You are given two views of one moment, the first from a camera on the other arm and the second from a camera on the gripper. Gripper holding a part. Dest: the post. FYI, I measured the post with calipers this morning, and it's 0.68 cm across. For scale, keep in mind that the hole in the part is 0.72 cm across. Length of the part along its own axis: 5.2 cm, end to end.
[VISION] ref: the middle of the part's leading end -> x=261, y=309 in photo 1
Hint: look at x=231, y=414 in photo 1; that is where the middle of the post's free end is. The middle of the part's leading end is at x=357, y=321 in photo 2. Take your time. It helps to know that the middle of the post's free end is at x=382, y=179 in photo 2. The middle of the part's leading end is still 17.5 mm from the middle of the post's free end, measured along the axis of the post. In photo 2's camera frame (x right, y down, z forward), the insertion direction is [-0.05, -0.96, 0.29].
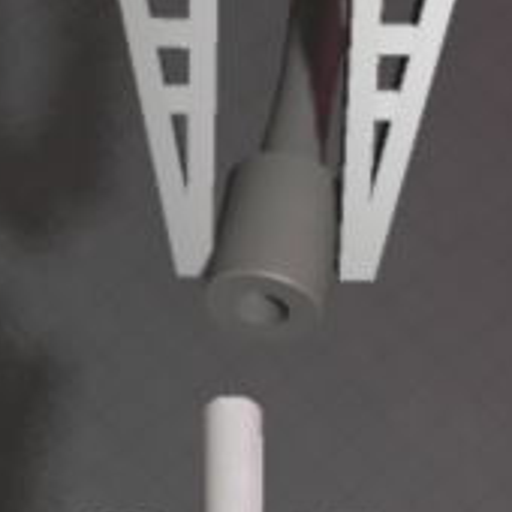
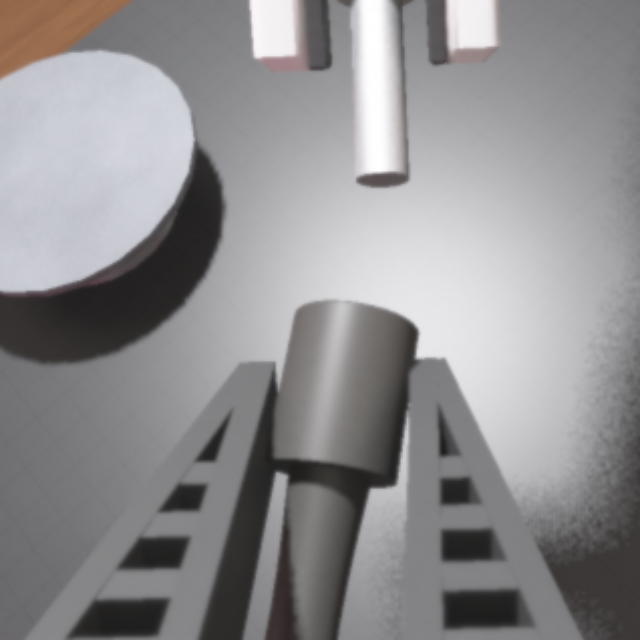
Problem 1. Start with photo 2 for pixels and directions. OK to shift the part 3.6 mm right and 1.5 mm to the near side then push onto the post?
No. Tilt the part's tail end 11.0° right and 8.5° to the far side, pivoting on its leading end. Then make that move, and guide it straight on.

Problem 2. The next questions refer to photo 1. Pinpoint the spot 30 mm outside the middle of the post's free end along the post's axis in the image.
x=231, y=228

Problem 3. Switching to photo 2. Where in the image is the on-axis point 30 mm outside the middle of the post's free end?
x=391, y=425

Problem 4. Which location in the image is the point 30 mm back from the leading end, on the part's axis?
x=310, y=586

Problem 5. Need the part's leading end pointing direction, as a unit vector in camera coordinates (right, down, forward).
[0.13, -0.89, 0.43]

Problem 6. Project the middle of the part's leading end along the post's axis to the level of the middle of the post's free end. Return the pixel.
x=354, y=184

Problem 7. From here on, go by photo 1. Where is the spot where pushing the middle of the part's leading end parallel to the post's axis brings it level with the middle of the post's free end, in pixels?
x=263, y=421
